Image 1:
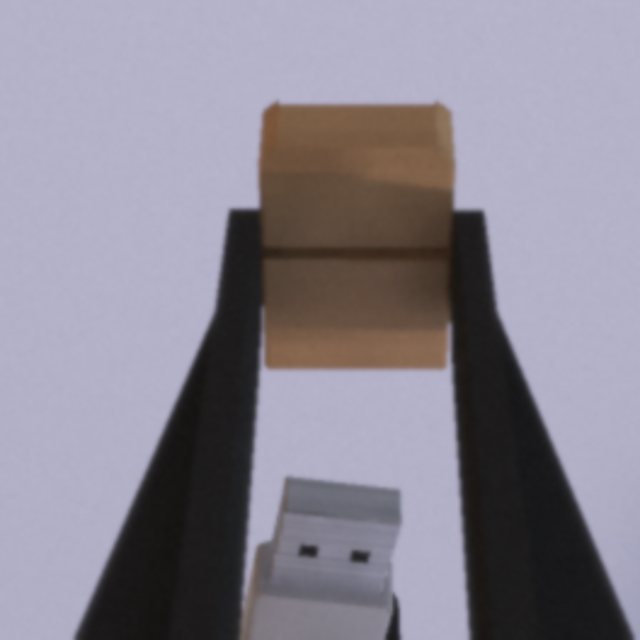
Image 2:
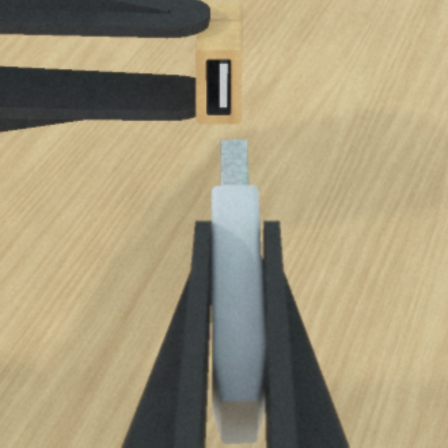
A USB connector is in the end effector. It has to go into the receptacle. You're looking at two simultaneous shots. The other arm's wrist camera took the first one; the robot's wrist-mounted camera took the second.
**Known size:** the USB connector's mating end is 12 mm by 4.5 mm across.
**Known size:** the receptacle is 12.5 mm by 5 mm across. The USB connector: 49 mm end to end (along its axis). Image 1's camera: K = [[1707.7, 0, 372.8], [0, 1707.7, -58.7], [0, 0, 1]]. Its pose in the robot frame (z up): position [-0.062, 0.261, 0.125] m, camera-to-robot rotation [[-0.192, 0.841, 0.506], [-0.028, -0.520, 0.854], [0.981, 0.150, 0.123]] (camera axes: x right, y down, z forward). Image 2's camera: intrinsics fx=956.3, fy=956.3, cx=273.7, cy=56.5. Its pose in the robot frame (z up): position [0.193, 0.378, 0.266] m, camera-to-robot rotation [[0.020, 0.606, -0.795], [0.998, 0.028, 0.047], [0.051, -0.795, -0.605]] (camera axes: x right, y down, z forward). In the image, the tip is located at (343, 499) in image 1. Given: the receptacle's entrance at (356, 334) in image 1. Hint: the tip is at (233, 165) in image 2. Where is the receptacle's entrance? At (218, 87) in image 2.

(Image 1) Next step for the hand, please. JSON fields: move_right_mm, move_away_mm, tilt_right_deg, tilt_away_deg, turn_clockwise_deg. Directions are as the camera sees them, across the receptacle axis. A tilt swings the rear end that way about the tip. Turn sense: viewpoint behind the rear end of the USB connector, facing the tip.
{"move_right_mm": 1.2, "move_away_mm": -3.1, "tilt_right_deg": 9, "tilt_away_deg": -2, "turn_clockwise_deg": 0}
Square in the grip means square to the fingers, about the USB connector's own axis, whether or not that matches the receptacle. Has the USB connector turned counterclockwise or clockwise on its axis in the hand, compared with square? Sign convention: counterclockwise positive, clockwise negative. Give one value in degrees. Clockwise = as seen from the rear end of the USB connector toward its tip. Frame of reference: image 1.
-0.1
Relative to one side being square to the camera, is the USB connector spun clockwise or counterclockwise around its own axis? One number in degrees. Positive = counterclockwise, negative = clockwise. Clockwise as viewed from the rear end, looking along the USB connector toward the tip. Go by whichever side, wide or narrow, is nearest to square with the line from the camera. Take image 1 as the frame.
-10.8
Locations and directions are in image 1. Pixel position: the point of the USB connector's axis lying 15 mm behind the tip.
(320, 591)
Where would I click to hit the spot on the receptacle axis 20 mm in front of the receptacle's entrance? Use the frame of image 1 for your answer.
(355, 484)
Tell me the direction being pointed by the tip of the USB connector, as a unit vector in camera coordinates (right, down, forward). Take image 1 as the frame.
[0.17, -0.83, -0.53]
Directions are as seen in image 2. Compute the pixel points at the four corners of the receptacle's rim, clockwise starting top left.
(205, 59), (231, 59), (231, 115), (206, 115)
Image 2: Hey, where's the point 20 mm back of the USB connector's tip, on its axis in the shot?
(235, 253)
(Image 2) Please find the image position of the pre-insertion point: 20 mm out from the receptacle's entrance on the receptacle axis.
(216, 142)
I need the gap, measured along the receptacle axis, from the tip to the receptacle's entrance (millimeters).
25.7
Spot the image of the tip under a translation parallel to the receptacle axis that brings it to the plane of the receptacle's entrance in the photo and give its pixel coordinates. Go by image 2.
(234, 93)
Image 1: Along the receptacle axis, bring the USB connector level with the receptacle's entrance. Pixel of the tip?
(343, 310)
